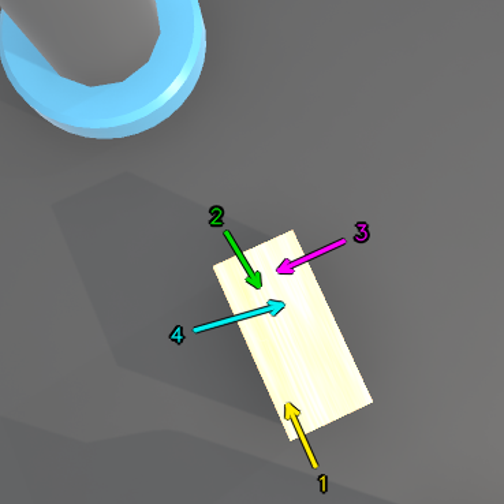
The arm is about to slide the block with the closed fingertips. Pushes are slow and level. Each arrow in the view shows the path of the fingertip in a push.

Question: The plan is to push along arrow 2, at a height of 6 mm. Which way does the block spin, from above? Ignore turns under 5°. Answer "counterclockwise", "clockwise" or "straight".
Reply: straight
